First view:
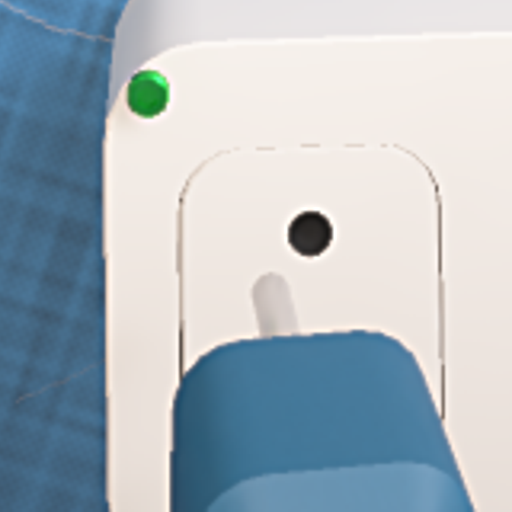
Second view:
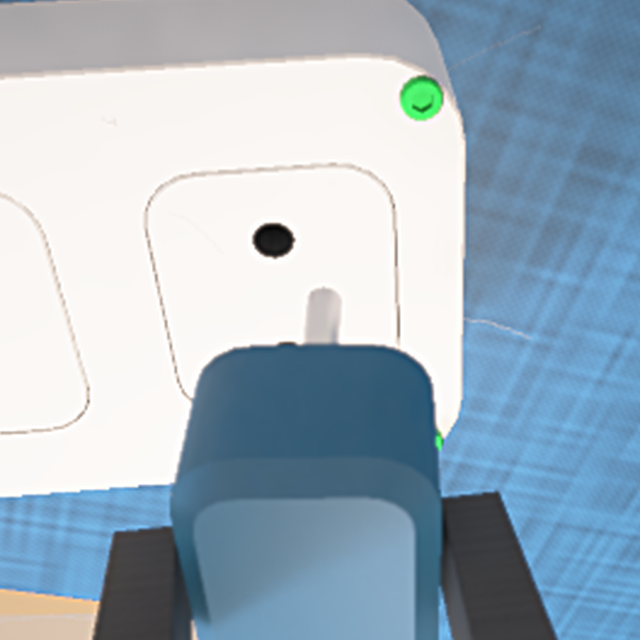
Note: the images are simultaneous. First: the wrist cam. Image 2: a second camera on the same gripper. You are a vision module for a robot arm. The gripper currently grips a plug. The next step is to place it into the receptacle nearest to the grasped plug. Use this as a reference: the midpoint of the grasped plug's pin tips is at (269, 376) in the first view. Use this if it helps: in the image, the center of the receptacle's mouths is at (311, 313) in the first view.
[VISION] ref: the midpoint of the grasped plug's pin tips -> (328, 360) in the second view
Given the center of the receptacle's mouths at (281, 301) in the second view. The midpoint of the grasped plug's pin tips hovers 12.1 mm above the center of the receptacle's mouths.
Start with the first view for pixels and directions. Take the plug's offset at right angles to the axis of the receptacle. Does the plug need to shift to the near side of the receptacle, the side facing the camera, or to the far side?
far

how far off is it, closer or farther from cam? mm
closer, 2.0 mm

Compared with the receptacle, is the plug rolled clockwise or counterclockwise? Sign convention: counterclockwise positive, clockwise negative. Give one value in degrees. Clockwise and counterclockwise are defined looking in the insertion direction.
-1

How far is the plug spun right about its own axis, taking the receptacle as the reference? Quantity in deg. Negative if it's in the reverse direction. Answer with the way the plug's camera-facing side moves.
1
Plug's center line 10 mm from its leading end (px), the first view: (284, 444)
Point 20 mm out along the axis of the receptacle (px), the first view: (330, 439)
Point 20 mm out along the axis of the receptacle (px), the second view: (281, 395)
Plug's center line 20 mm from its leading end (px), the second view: (321, 470)
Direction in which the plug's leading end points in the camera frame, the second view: [-0.01, -0.64, 0.77]
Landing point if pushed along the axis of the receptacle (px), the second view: (325, 306)
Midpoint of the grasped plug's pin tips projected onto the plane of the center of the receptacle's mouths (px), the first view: (262, 304)
